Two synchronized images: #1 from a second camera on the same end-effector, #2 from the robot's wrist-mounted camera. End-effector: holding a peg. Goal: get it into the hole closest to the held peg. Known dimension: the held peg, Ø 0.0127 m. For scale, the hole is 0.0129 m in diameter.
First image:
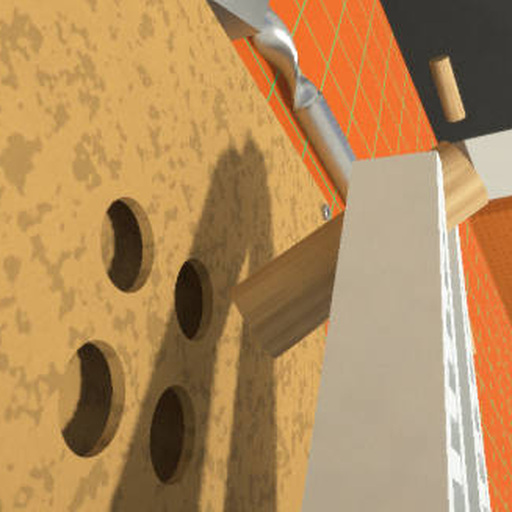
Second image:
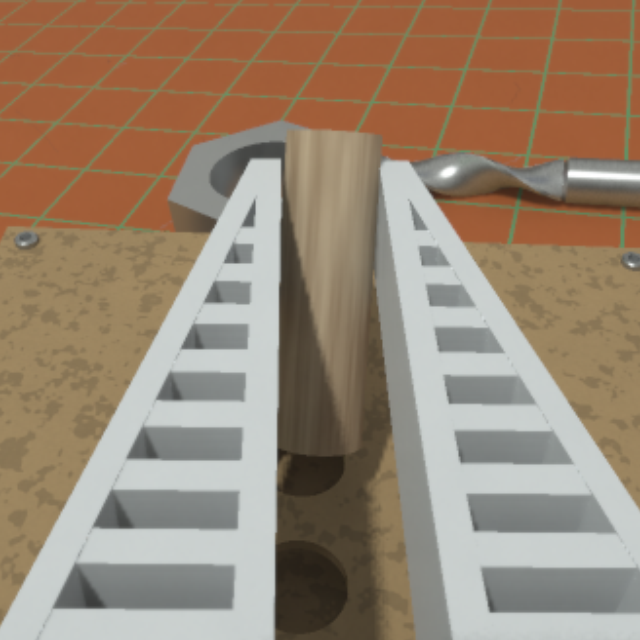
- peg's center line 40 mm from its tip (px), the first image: x=457, y=177
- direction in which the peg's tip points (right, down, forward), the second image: [-0.06, 1.00, 0.07]
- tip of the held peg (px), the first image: x=252, y=324
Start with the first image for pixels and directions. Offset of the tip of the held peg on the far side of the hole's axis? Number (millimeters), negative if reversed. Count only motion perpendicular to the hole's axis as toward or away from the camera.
-0.2
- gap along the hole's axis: 9.5 mm
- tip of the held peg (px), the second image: x=314, y=441
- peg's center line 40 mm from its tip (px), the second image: x=333, y=144
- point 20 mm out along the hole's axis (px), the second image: x=305, y=362
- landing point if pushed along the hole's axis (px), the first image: x=195, y=330
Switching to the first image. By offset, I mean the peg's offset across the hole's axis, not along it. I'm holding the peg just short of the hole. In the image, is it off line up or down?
down
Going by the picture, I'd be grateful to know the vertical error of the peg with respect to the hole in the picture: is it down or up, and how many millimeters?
Down, 4.7 mm
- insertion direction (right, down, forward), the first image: [-0.97, 0.15, 0.18]
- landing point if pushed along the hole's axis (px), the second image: x=312, y=485
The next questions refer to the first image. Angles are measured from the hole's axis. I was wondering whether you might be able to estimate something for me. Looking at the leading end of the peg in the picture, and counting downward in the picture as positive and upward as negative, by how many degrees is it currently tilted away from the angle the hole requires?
+30°
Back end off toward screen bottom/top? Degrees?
Toward screen top, 30°
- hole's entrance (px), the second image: x=301, y=459
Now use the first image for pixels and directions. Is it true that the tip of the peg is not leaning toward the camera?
No
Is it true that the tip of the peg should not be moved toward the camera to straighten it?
Yes
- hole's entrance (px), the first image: x=195, y=299
